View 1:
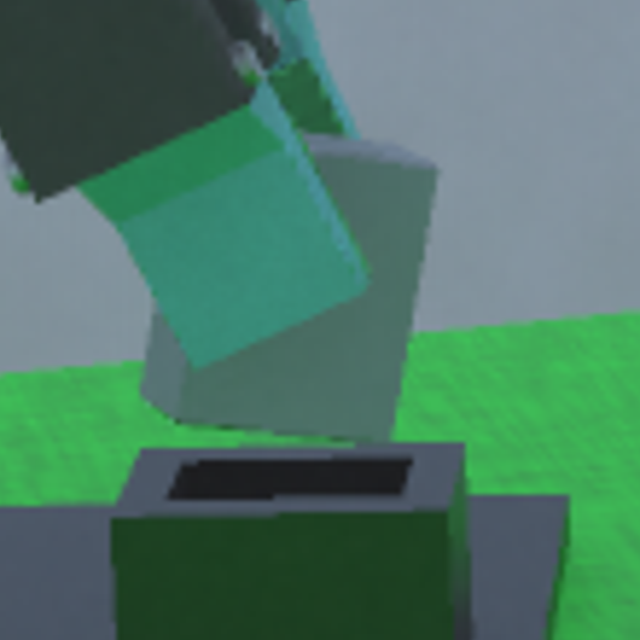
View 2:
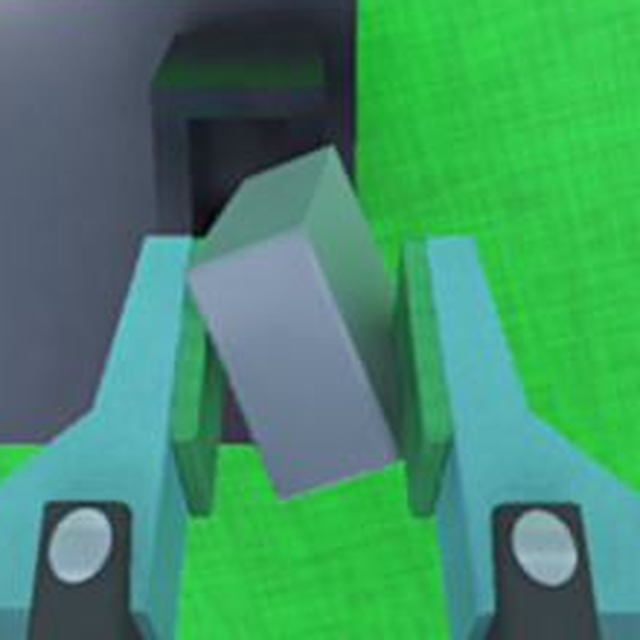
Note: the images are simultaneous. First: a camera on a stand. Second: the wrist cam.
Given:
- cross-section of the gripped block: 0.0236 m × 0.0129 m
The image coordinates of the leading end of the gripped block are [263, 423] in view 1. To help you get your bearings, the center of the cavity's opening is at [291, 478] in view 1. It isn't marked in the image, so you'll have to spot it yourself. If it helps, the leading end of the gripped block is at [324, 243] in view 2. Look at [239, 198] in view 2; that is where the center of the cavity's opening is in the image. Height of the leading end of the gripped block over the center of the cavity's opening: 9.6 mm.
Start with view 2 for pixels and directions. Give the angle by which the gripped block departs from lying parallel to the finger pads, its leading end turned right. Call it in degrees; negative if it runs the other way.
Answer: 8

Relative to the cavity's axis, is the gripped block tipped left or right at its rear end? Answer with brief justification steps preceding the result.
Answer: Leading end at [324, 243]
20 mm back along its center line: [304, 316]
If it were straight, that would be at [329, 352]
The difference has a component of 27.6 px left
At about 9.26 px/mm, that's 27.6 / 9.26 = 3.0 mm
Its rear end leans asin(3.0 / 20) = 9° that way, so its leading end points right
Answer: left

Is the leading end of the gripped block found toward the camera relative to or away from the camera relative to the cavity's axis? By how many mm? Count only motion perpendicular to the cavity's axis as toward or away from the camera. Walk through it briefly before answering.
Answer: View 2: leading end at [324, 243], cavity at [239, 198]
View 1: leading end at [263, 423], cavity at [291, 478]
Let g be the gap along the axis, d the offset away from view 2's camera, and s the offset to the right in view 2
s ≈ 12.1 mm
In view 2 it looks 4.2 mm out along the axis: 0.51 g + 0.86 d - 0.09 s = 4.2
In view 1 it looks 5.8 mm out along the axis: 0.96 g + 0.05 d - 0.28 s = 5.8
Solving: g = 9.5 mm, d = 0.5 mm
Answer: away, 0.5 mm

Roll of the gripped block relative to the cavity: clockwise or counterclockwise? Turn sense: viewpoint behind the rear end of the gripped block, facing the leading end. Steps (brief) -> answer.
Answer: Across its leading end, its midline runs from [285, 258] to [365, 228]
Matched to the cavity, that would run from [281, 240] to [368, 246]
So it's rolled about 24° counterclockwise
Answer: counterclockwise

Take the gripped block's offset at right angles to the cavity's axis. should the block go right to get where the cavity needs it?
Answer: no

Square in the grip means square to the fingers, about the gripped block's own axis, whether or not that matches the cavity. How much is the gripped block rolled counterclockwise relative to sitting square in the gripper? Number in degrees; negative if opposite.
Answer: 23

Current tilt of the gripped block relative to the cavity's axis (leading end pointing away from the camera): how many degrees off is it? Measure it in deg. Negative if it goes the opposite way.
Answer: 11

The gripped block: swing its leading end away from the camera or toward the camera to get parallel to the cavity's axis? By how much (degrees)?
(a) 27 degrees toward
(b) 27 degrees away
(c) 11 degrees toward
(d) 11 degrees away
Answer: c
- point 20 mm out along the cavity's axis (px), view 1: [282, 295]
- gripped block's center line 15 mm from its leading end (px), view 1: [288, 282]
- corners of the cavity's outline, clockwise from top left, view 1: [181, 461], [414, 456], [403, 496], [165, 501]
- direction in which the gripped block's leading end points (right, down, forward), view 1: [-0.17, 0.98, 0.05]
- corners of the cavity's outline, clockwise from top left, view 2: [187, 118], [287, 117], [290, 274], [194, 274]
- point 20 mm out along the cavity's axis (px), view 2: [226, 286]
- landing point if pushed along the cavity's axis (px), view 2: [322, 204]
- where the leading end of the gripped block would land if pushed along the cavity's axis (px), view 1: [268, 512]
